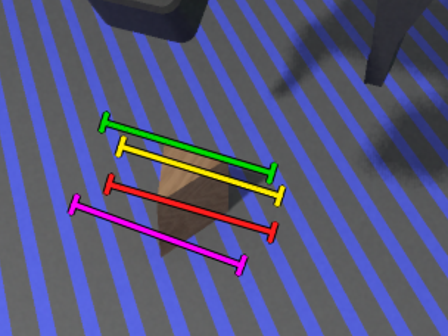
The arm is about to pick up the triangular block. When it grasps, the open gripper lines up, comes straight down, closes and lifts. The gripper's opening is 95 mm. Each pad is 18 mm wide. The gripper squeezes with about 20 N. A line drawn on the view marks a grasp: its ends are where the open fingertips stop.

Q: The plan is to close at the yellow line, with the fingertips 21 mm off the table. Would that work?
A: Yes.
